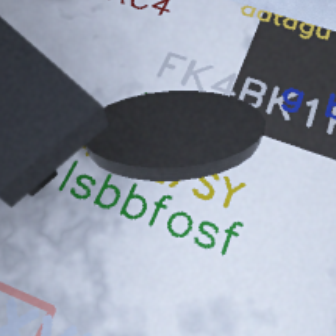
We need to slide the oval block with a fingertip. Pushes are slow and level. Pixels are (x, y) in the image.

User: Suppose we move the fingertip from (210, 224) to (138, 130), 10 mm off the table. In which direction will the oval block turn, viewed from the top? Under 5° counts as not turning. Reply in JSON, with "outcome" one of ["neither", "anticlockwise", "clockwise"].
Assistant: {"outcome": "clockwise"}

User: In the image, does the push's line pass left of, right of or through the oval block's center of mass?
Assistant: Left of it

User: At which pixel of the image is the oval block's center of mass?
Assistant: (174, 135)

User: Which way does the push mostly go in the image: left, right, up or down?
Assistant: up
